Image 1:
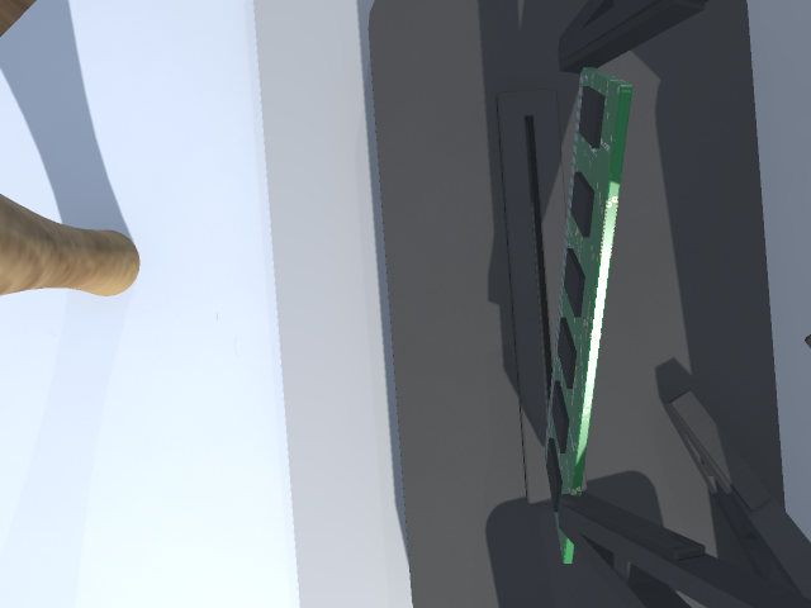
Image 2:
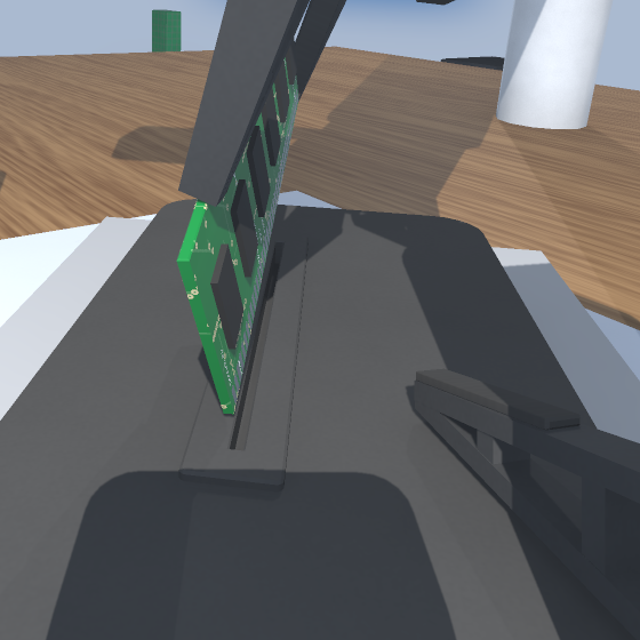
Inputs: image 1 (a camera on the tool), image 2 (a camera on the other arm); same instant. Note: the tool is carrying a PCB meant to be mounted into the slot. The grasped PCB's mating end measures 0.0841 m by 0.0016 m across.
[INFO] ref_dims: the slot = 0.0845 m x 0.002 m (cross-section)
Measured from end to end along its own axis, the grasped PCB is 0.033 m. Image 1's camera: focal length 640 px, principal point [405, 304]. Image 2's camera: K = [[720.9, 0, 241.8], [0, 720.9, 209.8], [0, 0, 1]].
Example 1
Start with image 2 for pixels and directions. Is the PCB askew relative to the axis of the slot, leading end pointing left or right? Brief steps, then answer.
Leading end at [269, 221]
20 mm back along its center line: [254, 136]
If it were straight, that would be at [275, 117]
The difference has a component of 19.5 px left
At about 5.66 px/mm, that's 19.5 / 5.66 = 3.4 mm
Its rear end leans asin(3.4 / 20) = 10° that way, so its leading end points right
So: right

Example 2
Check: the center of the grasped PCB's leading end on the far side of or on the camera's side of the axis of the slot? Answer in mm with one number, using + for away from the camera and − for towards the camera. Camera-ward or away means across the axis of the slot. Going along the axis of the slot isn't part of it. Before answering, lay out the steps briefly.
Image 2: leading end at [269, 221], slot at [264, 315]
Image 1: leading end at [564, 285], slot at [542, 296]
Let g be the gap along the axis, d the offset away from image 2's camera, and s the offset to the right in image 2
s ≈ 0.1 mm
In image 2 it looks 17.7 mm out along the axis: 0.9 g + 0.44 d = 17.7
In image 1 it looks -2.0 mm across the axis (down is positive): -1.0 d - 0.1 s = -2.0
Solving: g = 18.7 mm, d = 2.0 mm
So: +2.0

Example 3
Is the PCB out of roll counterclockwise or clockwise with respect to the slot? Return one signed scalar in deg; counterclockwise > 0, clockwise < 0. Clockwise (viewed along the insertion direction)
-4

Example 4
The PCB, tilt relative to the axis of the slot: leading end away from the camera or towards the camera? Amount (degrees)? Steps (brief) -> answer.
If it were straight, the PCB would be seen about 71° from end-on
It's seen about 48° from end-on
Its rear end leans 71 - 48 = 23° towards the camera, so its leading end points away from the camera
So: away, 23°

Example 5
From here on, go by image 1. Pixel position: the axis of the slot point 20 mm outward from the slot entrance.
[566, 295]

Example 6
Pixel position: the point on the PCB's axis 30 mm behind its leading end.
[589, 358]

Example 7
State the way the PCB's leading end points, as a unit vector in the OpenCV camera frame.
[0.09, -0.41, 0.91]

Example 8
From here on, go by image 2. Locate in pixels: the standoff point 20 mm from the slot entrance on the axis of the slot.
[269, 218]

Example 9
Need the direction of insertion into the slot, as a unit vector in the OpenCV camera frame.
[-0.04, 0.95, 0.31]

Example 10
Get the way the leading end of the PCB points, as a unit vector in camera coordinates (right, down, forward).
[0.16, 0.75, 0.65]

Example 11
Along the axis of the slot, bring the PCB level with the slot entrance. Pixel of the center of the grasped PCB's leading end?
[264, 311]

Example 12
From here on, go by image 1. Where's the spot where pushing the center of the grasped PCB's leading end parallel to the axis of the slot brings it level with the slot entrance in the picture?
[542, 288]

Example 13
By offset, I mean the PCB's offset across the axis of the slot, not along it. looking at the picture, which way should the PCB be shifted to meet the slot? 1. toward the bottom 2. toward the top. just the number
1

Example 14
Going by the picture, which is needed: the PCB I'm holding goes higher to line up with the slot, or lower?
lower
